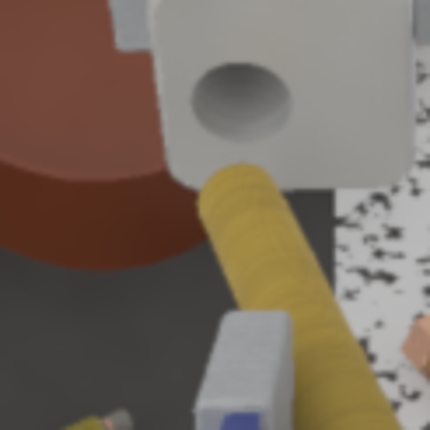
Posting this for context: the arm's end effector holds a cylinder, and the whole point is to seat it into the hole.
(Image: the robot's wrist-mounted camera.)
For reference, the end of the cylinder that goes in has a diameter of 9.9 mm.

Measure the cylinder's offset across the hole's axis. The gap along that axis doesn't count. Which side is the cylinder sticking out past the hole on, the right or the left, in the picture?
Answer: right
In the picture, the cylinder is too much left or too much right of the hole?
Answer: Too much right
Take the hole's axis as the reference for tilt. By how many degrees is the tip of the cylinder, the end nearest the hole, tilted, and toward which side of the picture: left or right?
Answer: 15.3° to the left
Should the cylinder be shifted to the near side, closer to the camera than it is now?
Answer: Yes
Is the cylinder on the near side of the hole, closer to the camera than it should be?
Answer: No
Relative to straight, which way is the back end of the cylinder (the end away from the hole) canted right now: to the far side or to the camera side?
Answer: Camera side
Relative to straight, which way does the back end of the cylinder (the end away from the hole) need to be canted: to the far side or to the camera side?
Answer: Far side
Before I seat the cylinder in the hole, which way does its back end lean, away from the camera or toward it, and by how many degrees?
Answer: Toward the camera, by 13.8 degrees.
